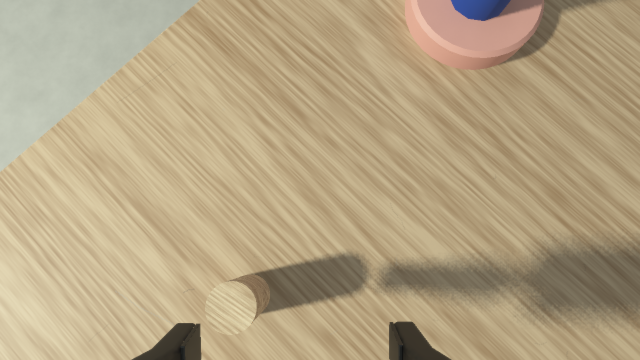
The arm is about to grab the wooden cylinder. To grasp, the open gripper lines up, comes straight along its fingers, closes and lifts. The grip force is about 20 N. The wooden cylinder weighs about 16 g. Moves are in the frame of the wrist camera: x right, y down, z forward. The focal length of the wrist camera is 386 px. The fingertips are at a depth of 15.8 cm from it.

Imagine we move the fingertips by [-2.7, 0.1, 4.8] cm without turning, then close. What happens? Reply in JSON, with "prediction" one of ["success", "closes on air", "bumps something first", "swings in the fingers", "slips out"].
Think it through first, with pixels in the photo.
Open fingertips: [179, 306] and [323, 305]
Their height above the table: 3.5 cm
Way in: clear.
The fingers overlap it by 2.0 cm from their tips.
Width at the pads: 2.5 cm
Once gripped, the pads press on it head-on.
Weight: about 16 g
Center of mass: [241, 300]
The pads can hold that.
Answer: {"prediction": "success"}
